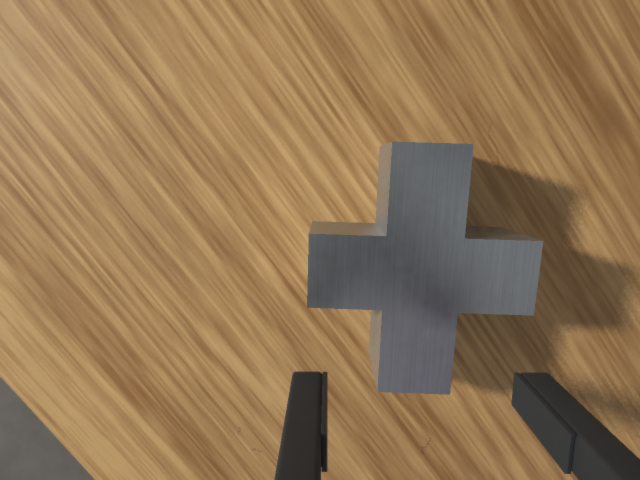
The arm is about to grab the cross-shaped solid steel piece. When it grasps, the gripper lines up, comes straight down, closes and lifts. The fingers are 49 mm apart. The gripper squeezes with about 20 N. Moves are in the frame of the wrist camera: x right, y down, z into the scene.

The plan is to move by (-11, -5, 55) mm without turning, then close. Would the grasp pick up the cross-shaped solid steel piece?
No
